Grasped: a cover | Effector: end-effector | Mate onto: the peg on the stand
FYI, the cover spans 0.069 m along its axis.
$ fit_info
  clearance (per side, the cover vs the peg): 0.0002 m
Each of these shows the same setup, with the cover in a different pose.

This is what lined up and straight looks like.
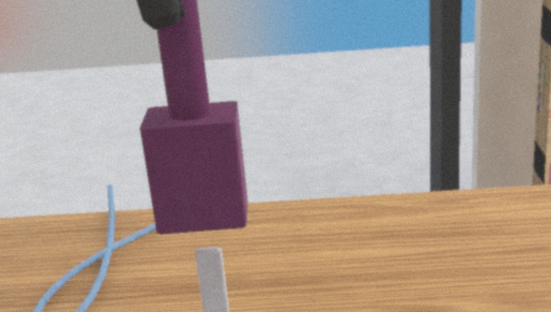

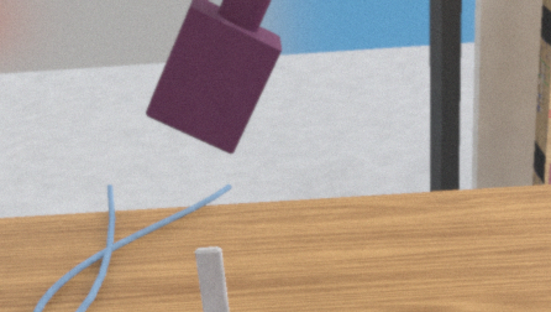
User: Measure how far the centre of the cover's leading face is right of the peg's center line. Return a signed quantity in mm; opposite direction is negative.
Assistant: 0.0
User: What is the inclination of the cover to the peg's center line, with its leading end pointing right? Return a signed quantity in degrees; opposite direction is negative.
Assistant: -30

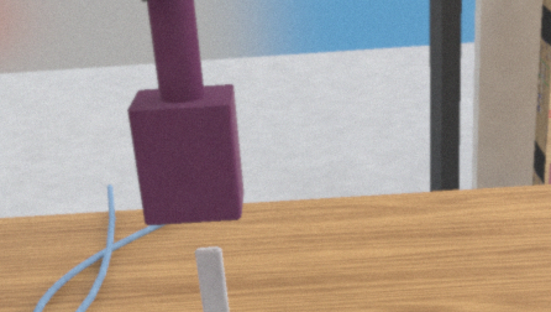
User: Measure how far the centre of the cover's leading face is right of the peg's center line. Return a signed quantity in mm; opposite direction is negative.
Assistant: -1.2
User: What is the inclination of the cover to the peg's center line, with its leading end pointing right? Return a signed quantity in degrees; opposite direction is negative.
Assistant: -1
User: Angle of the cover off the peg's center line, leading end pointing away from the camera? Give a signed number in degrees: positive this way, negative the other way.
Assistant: -1

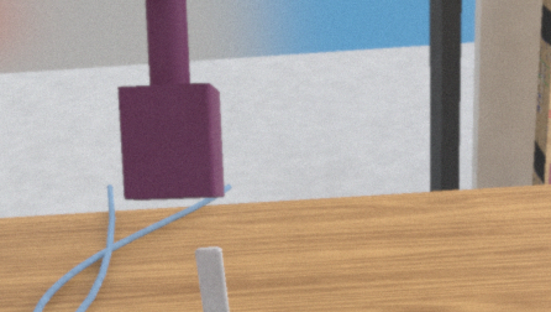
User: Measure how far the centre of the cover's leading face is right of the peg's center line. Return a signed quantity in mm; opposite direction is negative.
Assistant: -4.6
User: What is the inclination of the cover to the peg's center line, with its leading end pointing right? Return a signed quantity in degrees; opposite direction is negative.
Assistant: -5
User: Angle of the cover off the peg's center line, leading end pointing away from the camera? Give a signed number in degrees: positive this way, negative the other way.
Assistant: -22

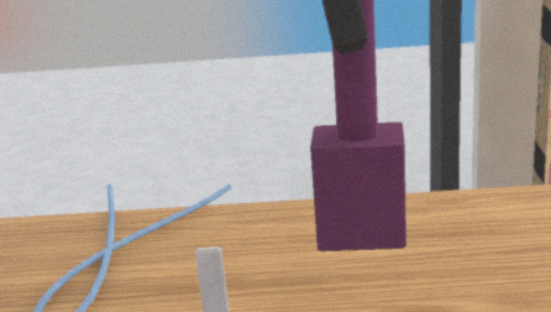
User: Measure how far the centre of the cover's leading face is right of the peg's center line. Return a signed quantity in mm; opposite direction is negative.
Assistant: 29.4
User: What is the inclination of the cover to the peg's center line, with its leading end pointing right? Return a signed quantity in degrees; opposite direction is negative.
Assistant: 0
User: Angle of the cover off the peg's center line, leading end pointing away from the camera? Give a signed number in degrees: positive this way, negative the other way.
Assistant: 0

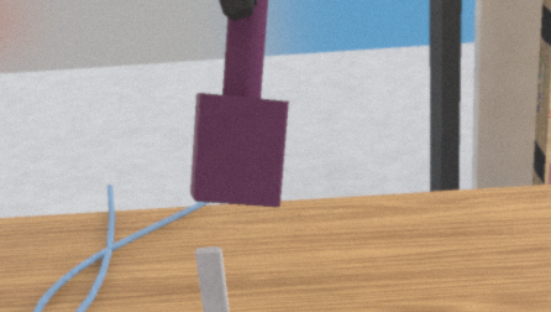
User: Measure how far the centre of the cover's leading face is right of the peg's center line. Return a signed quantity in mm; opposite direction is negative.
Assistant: 6.1
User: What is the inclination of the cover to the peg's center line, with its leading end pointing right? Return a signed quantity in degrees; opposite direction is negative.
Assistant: -11
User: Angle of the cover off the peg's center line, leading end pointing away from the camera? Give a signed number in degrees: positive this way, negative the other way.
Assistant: -16

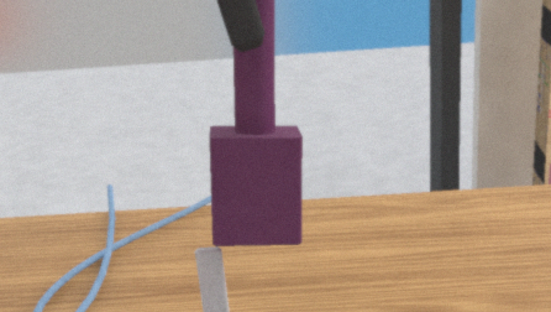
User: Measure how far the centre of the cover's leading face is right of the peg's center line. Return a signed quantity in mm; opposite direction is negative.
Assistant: 9.4
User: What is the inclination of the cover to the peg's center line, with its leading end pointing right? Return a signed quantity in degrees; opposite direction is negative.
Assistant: -5
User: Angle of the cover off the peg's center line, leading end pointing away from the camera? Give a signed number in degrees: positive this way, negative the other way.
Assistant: -8

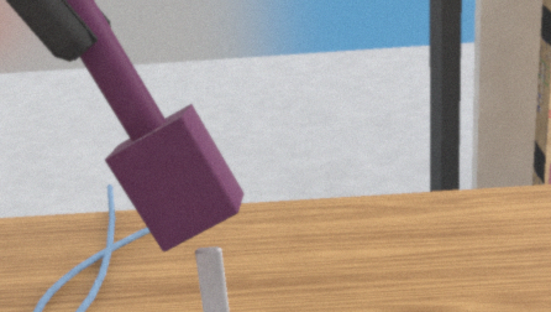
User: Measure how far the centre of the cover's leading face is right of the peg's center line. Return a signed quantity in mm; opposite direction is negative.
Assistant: 0.1
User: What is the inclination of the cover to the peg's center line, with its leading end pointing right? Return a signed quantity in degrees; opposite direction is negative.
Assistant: 23
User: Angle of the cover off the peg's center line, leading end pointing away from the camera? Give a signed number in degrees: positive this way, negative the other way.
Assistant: -10
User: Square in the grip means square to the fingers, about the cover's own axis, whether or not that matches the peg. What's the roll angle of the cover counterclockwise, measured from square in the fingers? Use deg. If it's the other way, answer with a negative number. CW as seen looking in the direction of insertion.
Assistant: 0
